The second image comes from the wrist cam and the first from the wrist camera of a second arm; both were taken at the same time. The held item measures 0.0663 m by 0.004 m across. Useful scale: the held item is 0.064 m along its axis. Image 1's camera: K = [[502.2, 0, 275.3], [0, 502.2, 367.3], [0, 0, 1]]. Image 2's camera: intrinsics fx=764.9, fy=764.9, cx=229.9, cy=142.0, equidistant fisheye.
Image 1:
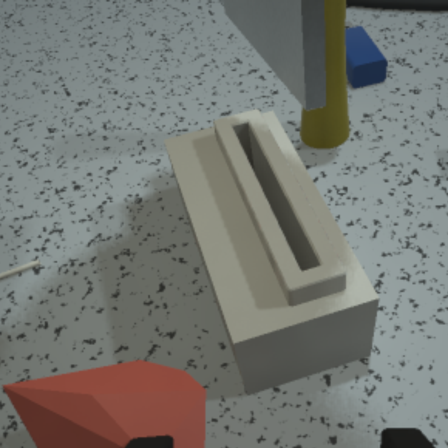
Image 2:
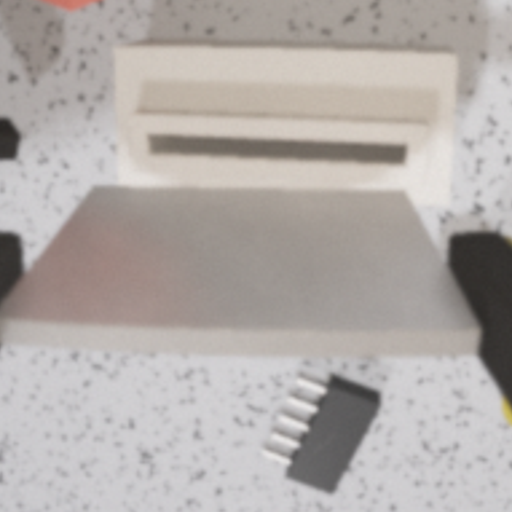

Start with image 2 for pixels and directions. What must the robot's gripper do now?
Tilt the held item's rear end 8° to the left, pivoting on its leading end. Move the held item 2 mm toward the top of the picture. Then guide it straight in.
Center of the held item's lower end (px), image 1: (266, 52)
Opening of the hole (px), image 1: (271, 186)
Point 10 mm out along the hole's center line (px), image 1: (268, 156)
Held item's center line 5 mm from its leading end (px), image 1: (264, 27)
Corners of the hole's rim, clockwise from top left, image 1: (231, 124), (247, 120), (320, 264), (301, 270)
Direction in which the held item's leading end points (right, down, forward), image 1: [0.09, 0.63, 0.77]
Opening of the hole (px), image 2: (274, 149)
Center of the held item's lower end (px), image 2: (248, 196)
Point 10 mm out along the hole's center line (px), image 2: (268, 158)
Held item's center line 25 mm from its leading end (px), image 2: (243, 239)
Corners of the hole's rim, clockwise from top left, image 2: (147, 133), (407, 144), (406, 165), (147, 153)
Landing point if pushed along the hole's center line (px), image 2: (273, 157)
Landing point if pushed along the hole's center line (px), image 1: (278, 184)
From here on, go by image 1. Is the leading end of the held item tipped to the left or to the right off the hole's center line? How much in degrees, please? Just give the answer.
0°
